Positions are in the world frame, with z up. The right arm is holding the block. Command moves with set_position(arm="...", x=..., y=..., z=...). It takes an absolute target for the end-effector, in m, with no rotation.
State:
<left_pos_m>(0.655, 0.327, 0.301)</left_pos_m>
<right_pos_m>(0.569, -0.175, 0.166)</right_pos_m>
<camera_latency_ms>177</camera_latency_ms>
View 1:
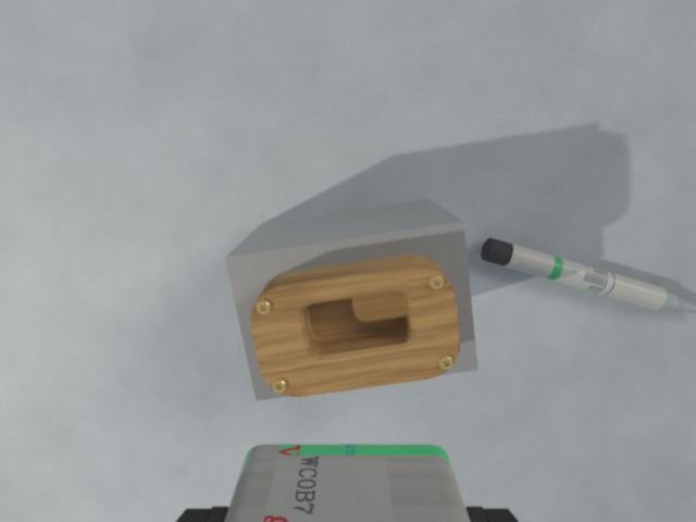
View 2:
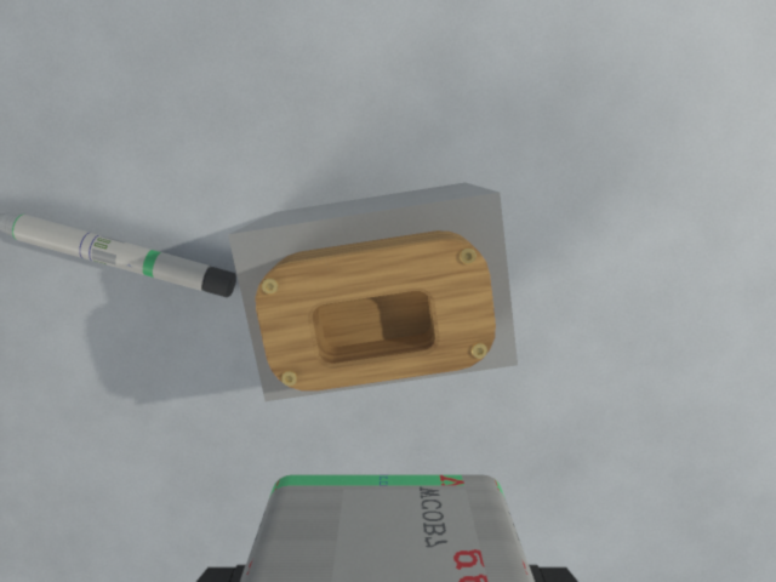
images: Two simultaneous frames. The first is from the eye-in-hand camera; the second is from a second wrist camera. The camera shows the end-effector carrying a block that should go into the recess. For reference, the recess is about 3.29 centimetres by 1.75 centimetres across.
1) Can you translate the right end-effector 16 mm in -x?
set_position(arm="right", x=0.553, y=-0.175, z=0.166)
